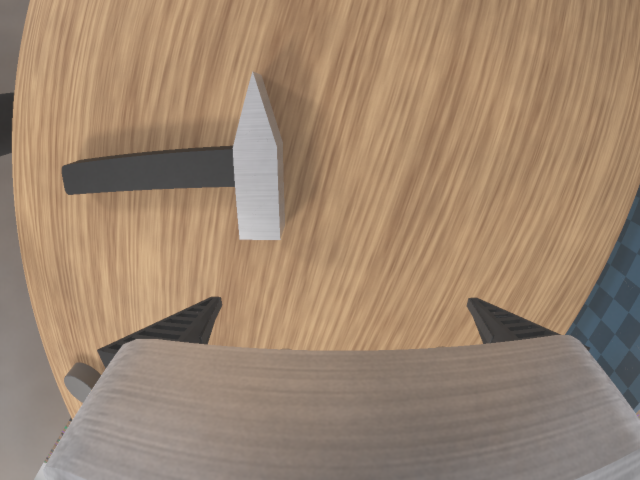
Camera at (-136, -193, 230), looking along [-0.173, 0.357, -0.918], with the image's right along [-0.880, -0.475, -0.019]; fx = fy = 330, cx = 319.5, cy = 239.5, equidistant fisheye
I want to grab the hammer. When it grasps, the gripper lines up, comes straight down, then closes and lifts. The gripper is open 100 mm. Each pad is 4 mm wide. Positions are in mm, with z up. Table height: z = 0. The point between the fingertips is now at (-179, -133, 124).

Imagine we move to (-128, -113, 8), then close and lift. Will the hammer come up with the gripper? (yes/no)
yes

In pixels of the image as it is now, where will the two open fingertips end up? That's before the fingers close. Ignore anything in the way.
(197, 202) and (332, 201)

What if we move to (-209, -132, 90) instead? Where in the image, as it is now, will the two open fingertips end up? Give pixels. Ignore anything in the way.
(295, 289) and (482, 288)

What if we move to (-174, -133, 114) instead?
(219, 284) and (452, 286)
